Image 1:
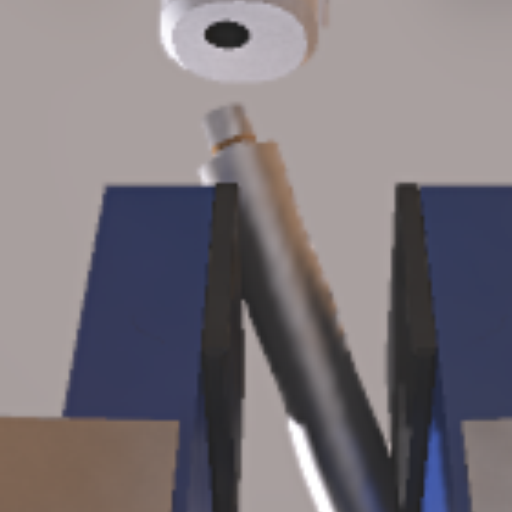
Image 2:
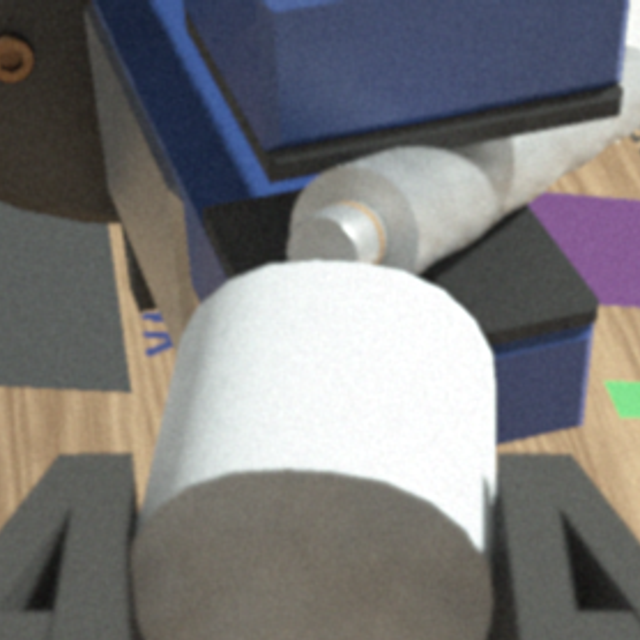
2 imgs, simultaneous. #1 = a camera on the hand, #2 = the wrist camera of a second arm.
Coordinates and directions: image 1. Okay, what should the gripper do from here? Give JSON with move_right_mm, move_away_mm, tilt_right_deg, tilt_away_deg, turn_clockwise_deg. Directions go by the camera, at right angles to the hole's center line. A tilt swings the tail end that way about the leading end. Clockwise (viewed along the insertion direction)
{"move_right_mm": 0.1, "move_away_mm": 0.0, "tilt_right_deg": -21, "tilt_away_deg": -18, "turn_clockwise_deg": 0}
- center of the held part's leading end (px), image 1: (222, 112)
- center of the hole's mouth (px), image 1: (227, 35)
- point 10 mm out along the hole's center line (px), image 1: (223, 119)
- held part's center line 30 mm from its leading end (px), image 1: (329, 413)
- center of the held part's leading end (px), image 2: (322, 254)
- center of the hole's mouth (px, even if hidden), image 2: (308, 359)
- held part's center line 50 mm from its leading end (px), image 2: (562, 120)
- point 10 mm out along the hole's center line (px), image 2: (323, 248)
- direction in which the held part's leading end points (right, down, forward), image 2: [-0.39, 0.39, -0.83]
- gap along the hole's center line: 9.2 mm
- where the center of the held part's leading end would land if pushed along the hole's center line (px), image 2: (308, 357)
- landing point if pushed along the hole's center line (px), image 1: (226, 35)

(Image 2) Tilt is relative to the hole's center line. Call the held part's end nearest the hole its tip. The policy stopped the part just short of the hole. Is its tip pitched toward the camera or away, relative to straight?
Its tip is pitched toward the camera.

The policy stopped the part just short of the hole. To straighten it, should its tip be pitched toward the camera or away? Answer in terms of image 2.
Its tip should be pitched away from the camera.
